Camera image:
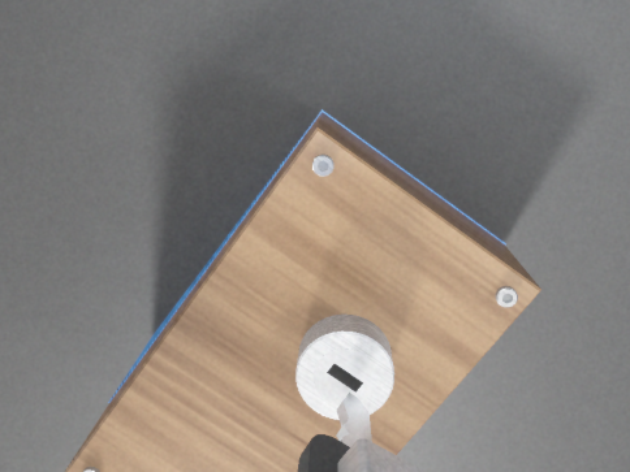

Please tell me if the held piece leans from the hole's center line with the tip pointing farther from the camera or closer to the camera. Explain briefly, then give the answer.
Tip at (350, 399)
10 mm back along its center line: (351, 427)
If it were straight, that would be at (351, 433)
The difference has a component of 5.7 px closer to the camera
At about 4.75 px/mm, that's 5.7 / 4.75 = 1.2 mm
Its back end leans asin(1.2 / 10) = 7° that way, so its tip points farther from the camera
Answer: Farther

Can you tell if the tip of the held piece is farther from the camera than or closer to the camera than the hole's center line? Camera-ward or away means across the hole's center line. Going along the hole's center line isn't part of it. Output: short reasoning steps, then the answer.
Tip at (350, 399), hole at (345, 377)
Gap along the axis ≈ 1.9 mm
Pushed straight in, it lands at (350, 394)
Its miss has a component of 16.4 px farther from the camera
Scale that way ≈ 4.35 px/mm
Offset = 16.4 / 4.35 = 3.8 mm
Answer: Farther
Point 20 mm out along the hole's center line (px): (345, 447)
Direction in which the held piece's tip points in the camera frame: [0.02, -0.08, 1.00]
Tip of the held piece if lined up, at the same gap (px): (345, 383)
